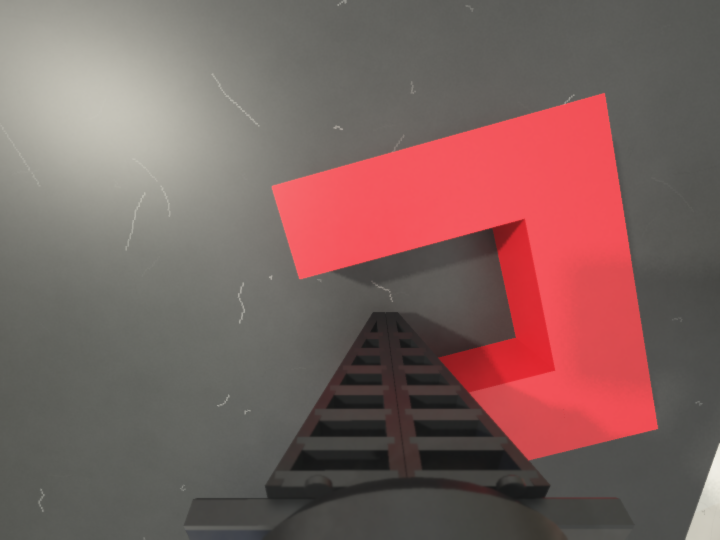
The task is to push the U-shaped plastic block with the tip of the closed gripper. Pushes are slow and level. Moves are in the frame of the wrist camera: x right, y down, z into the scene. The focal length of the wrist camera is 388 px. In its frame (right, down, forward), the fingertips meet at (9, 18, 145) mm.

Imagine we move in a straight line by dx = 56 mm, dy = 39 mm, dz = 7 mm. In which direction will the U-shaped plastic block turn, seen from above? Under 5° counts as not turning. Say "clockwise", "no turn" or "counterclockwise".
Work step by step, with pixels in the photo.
The push goes from (385, 317) to (526, 416).
In the photo, it goes mostly right.
The center of mass is at (481, 296). Projected to the push's height, it's at (477, 293).
The push's line passes below the center of mass.
Pushing right, below the center of mass, turns it counterclockwise.
Answer: counterclockwise
